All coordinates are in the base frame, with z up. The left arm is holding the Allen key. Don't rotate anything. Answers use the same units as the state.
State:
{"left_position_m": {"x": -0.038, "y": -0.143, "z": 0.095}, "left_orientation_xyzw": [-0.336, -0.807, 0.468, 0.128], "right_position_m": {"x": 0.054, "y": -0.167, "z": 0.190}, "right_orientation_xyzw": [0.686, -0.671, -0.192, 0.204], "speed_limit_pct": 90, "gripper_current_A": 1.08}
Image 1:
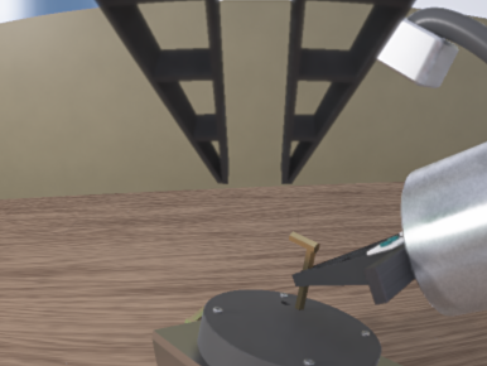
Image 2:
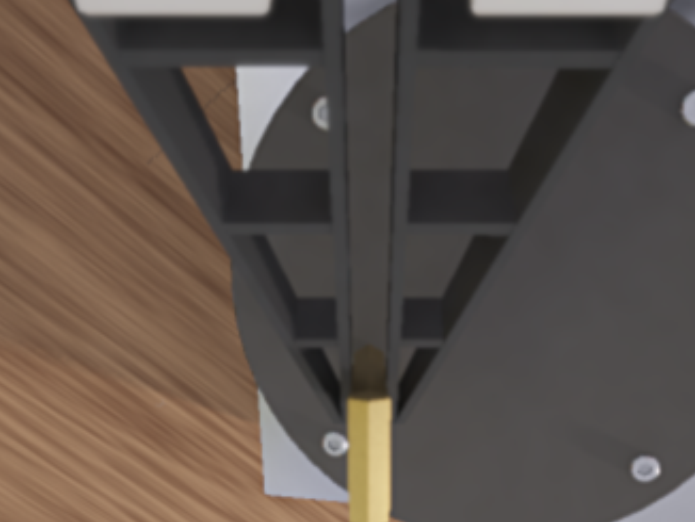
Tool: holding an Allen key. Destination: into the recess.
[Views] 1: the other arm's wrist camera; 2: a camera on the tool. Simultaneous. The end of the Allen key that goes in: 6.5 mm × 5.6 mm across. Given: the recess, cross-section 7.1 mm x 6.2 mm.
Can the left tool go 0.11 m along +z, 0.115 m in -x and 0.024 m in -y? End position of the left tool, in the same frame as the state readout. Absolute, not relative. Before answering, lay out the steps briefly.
Now at {"x": -0.038, "y": -0.143, "z": 0.095}
Move by {"x": -0.115, "y": -0.024, "z": 0.110}
x: -0.038 - 0.115 = -0.153
y: -0.143 - 0.024 = -0.167
z: 0.095 + 0.110 = 0.205
Final answer: {"x": -0.153, "y": -0.167, "z": 0.205}
